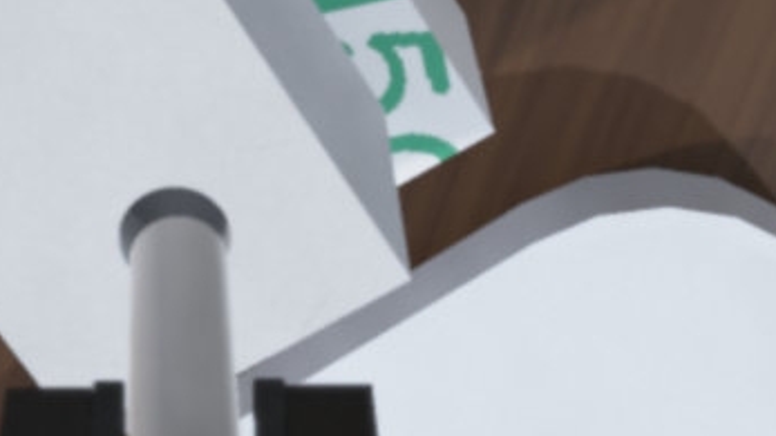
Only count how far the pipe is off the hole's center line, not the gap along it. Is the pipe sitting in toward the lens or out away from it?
in
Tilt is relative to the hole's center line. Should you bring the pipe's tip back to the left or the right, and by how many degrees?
The right, 2°
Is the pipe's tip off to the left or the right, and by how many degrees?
The left, 2°
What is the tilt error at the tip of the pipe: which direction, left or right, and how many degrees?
Left, 2°
